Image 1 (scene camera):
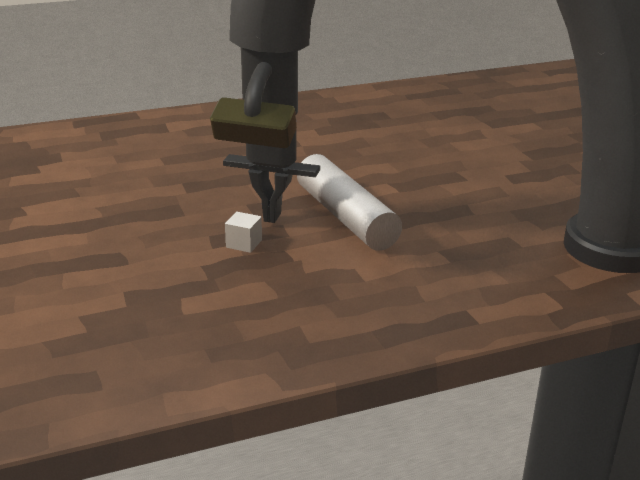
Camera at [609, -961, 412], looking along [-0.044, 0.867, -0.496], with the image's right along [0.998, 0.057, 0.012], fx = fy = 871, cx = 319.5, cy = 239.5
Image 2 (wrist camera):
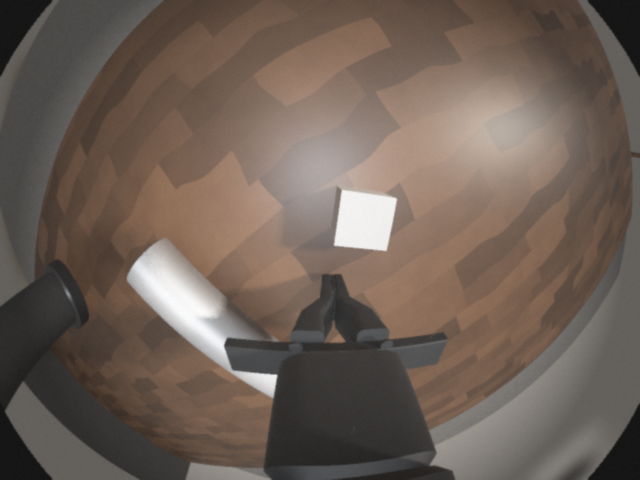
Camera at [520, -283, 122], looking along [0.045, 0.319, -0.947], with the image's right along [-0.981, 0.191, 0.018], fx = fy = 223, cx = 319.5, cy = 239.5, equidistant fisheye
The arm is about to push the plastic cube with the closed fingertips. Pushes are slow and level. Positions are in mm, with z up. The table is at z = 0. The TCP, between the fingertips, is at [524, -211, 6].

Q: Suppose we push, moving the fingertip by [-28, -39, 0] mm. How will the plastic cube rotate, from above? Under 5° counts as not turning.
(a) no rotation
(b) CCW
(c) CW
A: b
